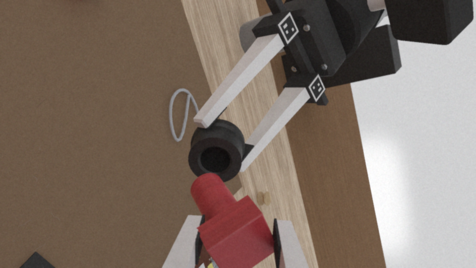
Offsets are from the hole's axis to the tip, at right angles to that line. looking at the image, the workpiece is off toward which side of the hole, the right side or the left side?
the left side
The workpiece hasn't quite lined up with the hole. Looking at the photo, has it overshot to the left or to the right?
It has overshot to the left.
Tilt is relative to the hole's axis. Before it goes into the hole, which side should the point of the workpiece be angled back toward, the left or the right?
It should be angled back toward the right.
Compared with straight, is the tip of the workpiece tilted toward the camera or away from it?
The tip is tilted 6° away from the camera.
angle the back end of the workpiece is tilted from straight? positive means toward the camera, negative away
+6°
